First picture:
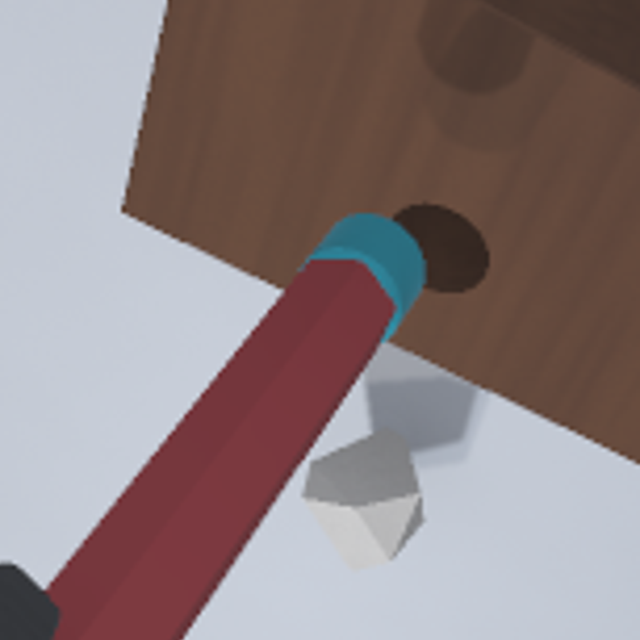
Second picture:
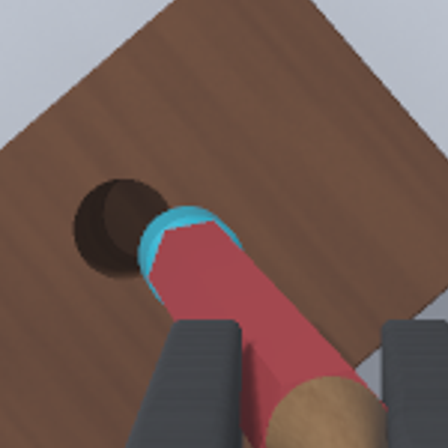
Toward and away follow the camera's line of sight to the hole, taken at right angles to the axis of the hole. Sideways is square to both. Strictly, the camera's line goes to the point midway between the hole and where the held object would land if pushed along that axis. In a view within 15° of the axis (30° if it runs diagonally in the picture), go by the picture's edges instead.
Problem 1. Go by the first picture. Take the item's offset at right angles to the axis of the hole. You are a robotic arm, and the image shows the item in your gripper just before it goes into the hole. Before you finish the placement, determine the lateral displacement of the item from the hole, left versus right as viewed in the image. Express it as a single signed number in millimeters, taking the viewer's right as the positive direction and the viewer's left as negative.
-4.4 mm

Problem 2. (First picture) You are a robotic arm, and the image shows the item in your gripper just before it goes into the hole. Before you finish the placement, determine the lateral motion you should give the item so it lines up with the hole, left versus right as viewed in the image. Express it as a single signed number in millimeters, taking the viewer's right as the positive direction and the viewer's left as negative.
+4.4 mm

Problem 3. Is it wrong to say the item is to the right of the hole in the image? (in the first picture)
Yes

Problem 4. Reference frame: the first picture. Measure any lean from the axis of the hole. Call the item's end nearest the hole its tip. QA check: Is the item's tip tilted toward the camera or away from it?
The tip is tilted 10° away from the camera.

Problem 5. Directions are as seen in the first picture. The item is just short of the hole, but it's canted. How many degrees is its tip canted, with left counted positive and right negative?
-5°

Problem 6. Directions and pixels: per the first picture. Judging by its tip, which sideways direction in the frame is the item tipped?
Right

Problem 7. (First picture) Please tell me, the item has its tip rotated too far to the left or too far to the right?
Too far to the right.

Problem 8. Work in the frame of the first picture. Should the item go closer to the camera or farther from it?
Farther

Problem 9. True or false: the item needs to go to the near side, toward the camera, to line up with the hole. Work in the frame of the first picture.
False

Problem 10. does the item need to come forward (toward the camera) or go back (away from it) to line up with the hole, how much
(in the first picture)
back, 5.6 mm
